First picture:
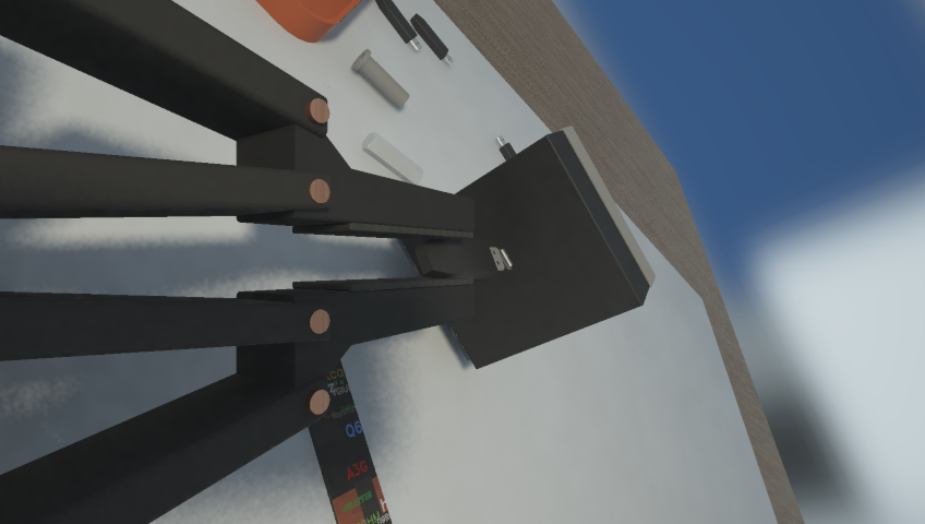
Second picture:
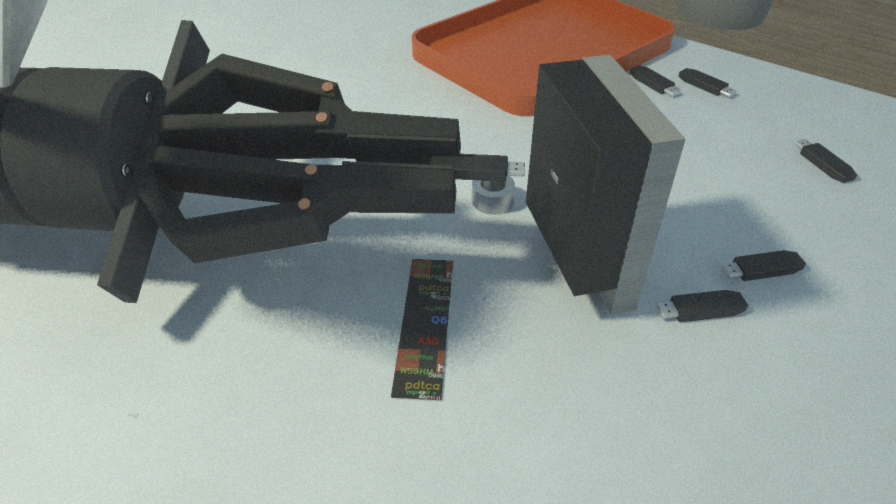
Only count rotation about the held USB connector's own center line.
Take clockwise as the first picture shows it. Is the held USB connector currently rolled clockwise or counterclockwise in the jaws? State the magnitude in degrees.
24° counterclockwise
